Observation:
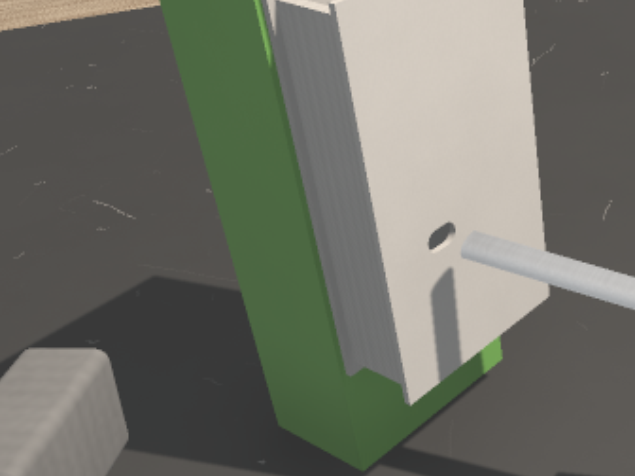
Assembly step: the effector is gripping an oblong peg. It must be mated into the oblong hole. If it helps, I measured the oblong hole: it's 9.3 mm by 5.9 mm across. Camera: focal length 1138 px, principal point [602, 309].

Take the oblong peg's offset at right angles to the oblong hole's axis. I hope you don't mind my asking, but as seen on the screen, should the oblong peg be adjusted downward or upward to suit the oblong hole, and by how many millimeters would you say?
Downward, 0.7 mm

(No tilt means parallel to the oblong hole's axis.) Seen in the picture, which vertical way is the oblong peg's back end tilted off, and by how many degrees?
Up, 4°

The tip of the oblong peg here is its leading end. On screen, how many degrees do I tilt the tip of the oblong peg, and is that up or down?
4°, up

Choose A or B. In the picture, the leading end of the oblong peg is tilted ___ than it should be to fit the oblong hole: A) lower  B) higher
A

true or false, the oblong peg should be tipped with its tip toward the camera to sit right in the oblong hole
false

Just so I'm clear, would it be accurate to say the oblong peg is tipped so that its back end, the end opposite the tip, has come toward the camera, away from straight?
No

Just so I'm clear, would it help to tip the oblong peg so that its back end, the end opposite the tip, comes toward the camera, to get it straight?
Yes
